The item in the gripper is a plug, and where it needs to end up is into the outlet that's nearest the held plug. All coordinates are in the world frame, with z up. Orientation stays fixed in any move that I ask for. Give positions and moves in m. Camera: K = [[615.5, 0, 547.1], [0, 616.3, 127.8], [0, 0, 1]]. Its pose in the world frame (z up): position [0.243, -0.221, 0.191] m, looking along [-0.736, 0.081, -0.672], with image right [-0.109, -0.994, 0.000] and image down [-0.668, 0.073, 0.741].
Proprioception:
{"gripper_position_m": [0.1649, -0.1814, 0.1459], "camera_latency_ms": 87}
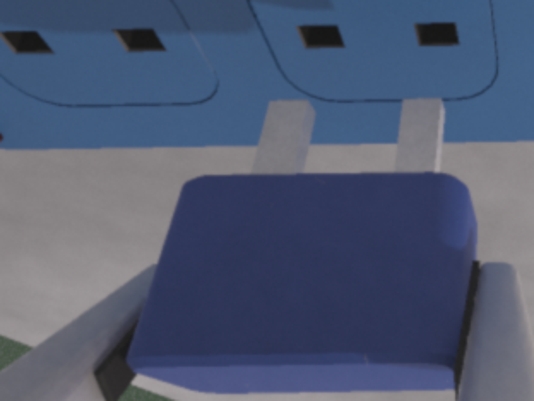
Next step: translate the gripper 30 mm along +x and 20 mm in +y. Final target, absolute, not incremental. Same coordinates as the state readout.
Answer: [0.1949, -0.1614, 0.1459]
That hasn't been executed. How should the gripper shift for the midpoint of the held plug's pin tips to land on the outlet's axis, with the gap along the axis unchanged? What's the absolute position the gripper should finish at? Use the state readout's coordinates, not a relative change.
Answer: [0.1649, -0.1814, 0.1459]
